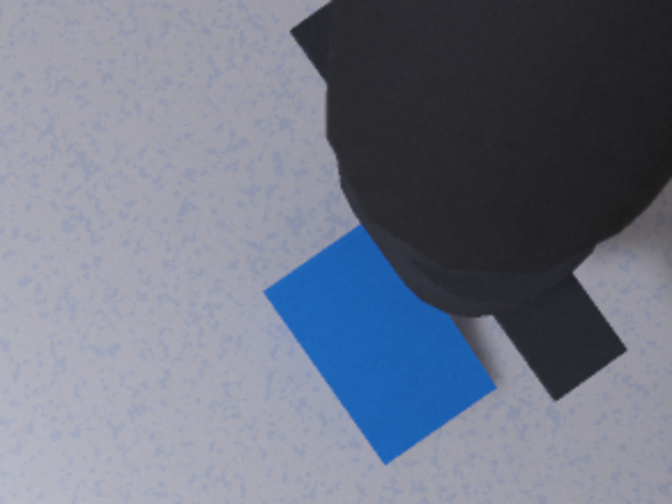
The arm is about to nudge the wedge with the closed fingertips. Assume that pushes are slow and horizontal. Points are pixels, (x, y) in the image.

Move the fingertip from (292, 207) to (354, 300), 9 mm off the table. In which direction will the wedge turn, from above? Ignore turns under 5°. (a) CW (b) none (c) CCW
b

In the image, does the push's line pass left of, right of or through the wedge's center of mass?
Through it

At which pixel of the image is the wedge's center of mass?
(366, 319)
